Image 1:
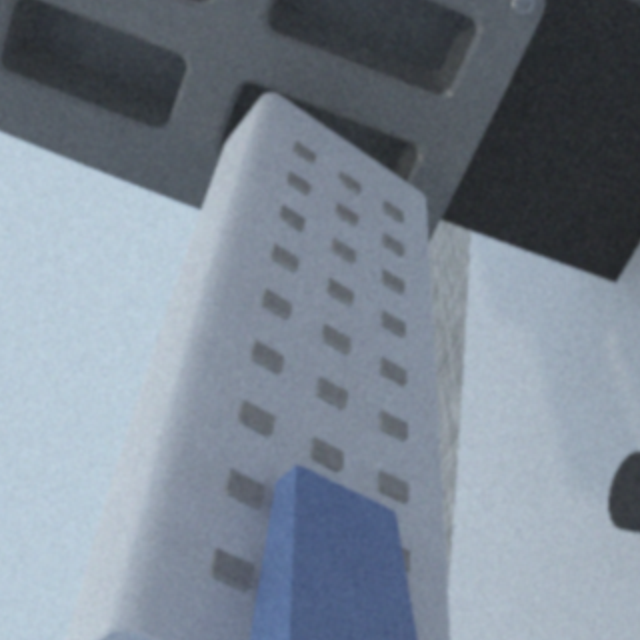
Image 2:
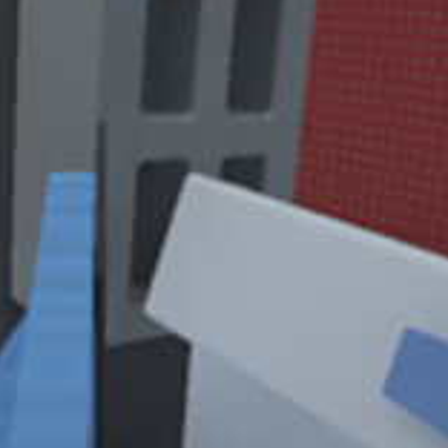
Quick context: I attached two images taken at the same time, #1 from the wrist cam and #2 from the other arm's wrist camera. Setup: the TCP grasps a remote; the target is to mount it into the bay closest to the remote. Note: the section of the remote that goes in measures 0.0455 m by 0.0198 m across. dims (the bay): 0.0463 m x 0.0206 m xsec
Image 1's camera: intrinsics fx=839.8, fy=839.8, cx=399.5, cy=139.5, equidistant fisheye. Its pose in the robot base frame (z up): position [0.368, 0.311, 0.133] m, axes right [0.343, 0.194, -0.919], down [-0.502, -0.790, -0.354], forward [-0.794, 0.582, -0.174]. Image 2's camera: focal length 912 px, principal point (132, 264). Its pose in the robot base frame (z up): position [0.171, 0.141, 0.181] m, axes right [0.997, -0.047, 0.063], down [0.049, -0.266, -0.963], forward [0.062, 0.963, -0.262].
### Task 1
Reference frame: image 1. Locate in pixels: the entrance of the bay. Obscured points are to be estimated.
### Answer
(318, 151)
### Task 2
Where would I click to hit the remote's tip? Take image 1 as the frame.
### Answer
(326, 174)
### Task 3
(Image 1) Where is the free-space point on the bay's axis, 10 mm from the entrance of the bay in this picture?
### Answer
(315, 169)
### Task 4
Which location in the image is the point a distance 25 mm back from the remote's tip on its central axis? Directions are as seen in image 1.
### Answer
(317, 237)
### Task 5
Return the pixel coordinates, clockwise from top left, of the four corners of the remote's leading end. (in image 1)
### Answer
(268, 86), (431, 198), (378, 252), (220, 149)
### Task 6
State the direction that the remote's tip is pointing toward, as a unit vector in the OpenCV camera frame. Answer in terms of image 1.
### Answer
[-0.01, -0.47, 0.88]
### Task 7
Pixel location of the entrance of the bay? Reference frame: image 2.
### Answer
(160, 233)
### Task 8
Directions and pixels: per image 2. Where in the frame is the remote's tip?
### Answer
(190, 250)
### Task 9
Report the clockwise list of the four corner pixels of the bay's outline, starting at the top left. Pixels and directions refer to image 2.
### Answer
(138, 162), (191, 159), (179, 298), (129, 306)
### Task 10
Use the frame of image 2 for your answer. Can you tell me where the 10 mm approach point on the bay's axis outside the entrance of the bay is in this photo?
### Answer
(179, 240)
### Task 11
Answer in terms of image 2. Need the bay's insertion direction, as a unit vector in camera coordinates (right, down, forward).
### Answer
[-0.58, -0.25, 0.77]
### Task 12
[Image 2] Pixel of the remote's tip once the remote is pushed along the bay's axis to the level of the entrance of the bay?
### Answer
(163, 240)
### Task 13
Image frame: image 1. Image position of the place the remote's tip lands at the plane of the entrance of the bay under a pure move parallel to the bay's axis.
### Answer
(329, 150)
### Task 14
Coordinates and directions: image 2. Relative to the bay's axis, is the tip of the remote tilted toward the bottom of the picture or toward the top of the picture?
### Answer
up
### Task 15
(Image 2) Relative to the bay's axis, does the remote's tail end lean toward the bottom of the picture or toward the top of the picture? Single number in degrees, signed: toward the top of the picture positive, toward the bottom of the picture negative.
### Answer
-3
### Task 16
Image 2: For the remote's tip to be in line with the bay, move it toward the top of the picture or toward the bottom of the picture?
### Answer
up
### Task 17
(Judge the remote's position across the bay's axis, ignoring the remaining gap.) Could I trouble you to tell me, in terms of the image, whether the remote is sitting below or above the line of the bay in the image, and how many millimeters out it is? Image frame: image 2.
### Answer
Below, 1.8 mm
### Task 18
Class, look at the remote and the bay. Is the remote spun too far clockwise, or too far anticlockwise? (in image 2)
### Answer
clockwise
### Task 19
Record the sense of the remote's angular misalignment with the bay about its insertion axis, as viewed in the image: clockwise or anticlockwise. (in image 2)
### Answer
clockwise
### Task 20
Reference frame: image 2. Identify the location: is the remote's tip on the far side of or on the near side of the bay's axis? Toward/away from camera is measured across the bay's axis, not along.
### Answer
far side
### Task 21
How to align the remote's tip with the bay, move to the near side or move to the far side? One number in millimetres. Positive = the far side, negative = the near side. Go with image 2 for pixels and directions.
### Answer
-2.1
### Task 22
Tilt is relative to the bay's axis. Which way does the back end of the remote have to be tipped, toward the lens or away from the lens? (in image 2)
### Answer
Away from the lens
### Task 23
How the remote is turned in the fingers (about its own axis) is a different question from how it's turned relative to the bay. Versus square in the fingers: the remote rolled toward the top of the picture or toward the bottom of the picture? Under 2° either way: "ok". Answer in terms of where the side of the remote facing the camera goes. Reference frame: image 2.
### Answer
ok
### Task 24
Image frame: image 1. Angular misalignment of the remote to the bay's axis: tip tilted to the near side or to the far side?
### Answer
near side
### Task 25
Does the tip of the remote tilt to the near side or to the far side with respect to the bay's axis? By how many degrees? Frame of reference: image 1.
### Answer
5° to the near side
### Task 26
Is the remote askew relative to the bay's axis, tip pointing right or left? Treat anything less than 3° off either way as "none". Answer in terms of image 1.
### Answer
none
